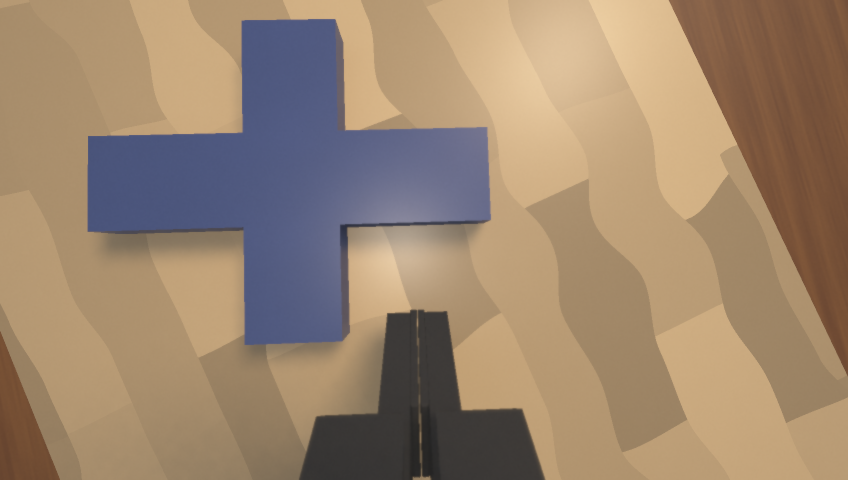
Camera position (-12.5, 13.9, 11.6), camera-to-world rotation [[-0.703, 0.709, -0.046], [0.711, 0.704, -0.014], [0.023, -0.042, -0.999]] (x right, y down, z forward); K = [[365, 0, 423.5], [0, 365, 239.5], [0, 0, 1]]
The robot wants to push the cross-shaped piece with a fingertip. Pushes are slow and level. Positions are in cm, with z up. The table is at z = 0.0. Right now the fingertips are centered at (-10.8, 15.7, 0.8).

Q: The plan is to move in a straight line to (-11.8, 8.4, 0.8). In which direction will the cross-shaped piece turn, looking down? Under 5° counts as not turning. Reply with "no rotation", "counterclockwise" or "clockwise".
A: no rotation

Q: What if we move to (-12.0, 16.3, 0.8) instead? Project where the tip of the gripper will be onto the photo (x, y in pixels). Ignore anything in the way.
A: (462, 328)
